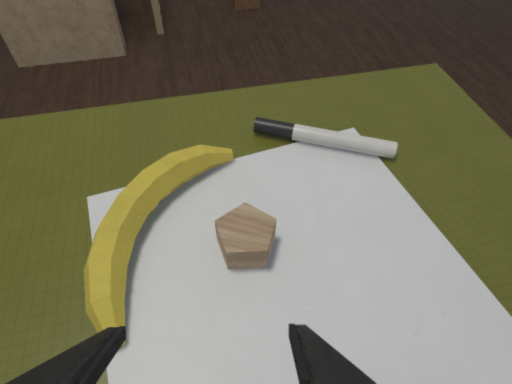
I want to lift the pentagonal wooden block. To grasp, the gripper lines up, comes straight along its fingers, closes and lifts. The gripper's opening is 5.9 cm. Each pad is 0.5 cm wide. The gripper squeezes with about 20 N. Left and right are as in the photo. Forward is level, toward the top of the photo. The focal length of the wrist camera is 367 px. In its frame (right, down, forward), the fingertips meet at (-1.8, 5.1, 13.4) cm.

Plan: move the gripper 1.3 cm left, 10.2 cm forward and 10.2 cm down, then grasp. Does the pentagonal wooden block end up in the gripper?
No.

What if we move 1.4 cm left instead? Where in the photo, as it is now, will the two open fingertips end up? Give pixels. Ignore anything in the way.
(87, 332) and (249, 329)
